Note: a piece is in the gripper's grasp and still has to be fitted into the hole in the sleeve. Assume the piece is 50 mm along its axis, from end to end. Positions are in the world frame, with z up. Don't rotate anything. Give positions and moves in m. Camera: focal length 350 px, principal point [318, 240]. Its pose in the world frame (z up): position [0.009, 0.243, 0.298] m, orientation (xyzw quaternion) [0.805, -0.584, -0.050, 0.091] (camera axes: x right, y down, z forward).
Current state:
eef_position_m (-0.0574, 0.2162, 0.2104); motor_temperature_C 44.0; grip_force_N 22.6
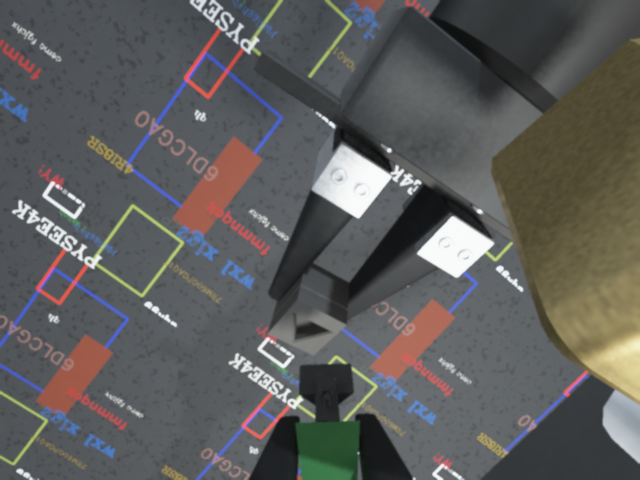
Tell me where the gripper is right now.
(-0.0574, 0.2162, 0.2104)
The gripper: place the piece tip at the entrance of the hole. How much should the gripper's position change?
(-0.0013, 0.0063, -0.0269)
